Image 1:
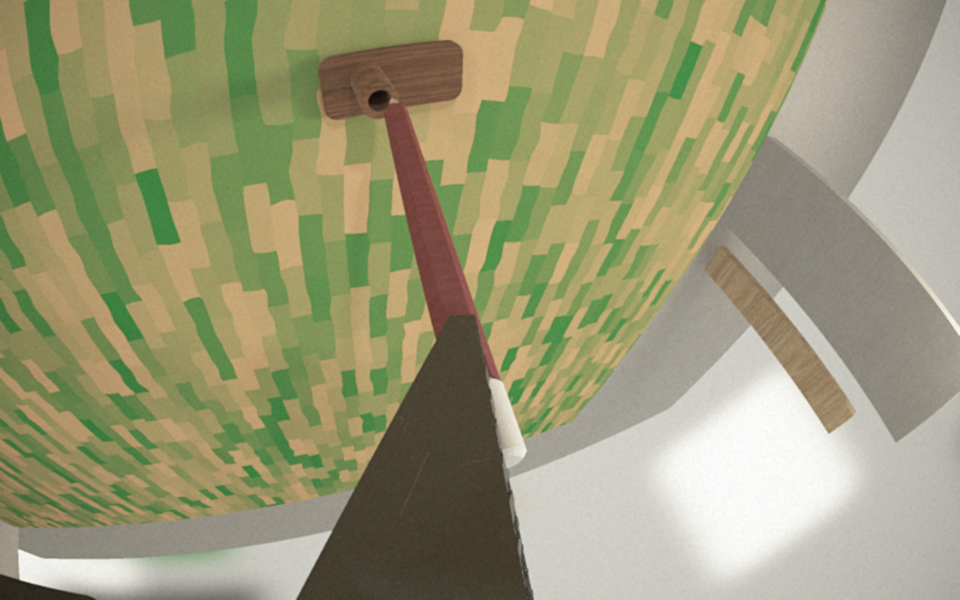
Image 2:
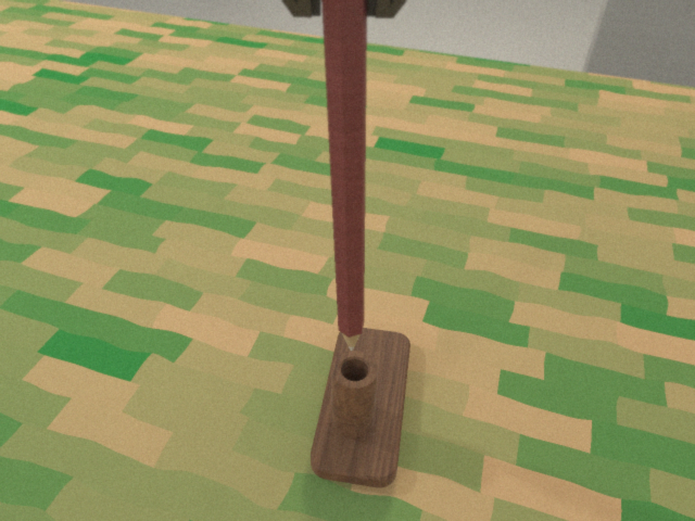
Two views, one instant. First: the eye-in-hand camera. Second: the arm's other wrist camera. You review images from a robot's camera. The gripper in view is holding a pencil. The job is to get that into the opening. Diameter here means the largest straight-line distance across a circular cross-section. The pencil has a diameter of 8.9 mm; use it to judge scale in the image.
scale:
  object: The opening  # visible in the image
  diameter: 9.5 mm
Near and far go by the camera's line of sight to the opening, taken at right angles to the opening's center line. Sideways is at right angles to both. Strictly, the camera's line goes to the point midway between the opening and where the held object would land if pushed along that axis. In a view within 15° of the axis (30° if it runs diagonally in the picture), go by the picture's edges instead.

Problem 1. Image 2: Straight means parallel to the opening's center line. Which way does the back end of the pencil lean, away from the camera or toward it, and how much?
Toward the camera, 7 degrees.
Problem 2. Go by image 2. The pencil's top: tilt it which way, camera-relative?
Away from the camera.
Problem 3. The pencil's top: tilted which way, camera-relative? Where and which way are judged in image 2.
Toward the camera.
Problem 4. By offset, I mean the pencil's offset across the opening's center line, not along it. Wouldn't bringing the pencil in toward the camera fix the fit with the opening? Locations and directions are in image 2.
Yes
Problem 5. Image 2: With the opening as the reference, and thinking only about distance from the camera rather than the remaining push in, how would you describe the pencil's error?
Further from the camera than the target
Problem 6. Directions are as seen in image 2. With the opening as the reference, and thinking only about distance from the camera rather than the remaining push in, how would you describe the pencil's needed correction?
Closer to the camera
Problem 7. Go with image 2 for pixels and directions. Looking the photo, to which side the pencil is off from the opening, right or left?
Left
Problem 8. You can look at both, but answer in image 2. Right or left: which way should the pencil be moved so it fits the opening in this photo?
right
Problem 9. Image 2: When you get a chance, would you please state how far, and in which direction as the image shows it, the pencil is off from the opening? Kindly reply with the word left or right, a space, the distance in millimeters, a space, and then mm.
left 1.3 mm
